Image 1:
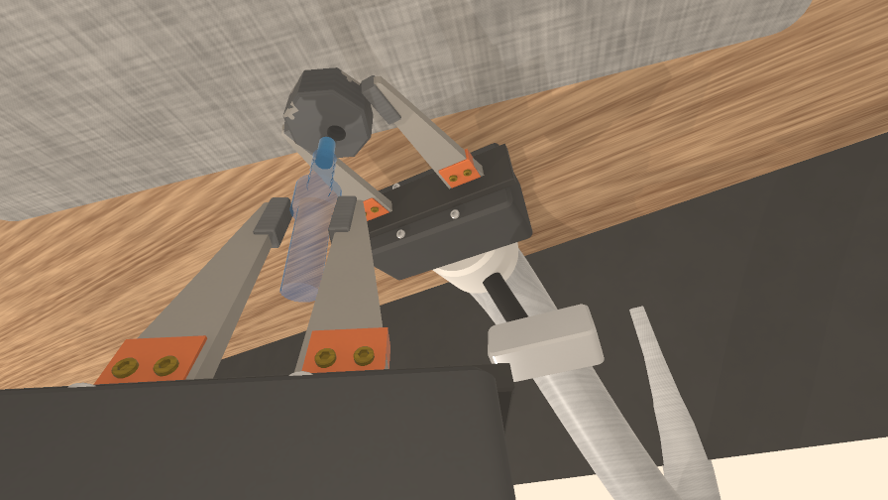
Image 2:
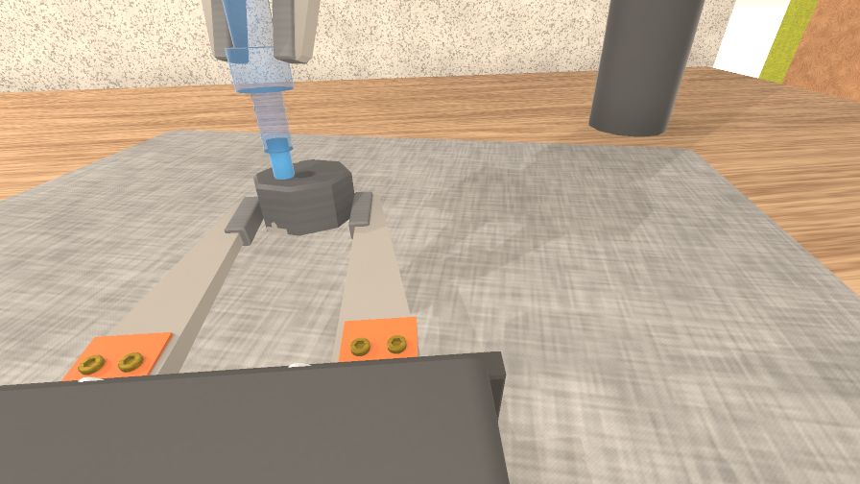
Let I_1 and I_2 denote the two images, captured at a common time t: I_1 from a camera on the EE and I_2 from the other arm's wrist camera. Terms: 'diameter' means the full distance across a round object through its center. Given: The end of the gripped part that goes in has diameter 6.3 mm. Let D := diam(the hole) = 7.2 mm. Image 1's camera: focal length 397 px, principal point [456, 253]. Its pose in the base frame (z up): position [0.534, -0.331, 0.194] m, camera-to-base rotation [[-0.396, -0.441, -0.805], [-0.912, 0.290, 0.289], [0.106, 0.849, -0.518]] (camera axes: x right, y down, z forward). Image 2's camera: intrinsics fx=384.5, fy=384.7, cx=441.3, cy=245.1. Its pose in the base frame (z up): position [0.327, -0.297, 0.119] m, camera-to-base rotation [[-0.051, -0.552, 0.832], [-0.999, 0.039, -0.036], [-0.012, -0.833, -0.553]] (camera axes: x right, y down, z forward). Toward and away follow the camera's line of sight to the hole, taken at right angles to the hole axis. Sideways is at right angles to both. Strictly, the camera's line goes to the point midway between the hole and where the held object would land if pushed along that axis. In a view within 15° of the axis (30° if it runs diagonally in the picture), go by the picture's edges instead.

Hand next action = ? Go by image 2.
Move the gripped part 6 mm to the right. Then slide it straight in.
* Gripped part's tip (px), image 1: [327, 142]
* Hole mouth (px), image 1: [336, 133]
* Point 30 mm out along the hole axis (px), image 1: [326, 187]
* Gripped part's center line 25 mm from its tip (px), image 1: [319, 187]
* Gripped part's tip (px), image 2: [284, 176]
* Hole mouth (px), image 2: [304, 174]
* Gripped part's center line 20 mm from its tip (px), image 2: [270, 112]
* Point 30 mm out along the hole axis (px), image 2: [285, 75]
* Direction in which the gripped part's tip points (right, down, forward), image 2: [0.02, 0.88, 0.48]
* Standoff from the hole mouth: 0 mm
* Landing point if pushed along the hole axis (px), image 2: [284, 177]
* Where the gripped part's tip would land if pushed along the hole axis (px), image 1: [327, 142]
